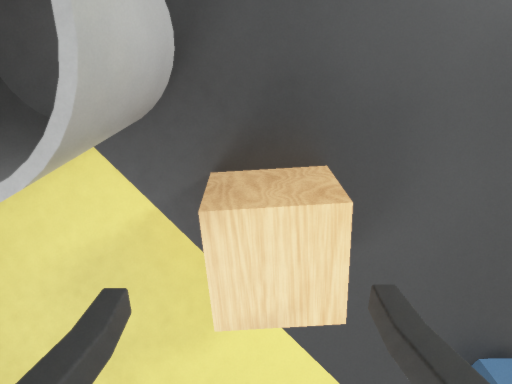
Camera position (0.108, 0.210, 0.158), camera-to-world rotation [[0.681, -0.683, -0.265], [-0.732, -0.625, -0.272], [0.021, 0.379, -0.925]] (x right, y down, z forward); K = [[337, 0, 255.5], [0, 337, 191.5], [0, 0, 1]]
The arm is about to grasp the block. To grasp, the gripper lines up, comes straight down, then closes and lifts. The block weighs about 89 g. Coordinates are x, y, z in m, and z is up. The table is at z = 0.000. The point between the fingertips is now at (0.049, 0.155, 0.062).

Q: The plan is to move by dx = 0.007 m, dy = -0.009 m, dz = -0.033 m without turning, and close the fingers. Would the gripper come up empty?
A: No.
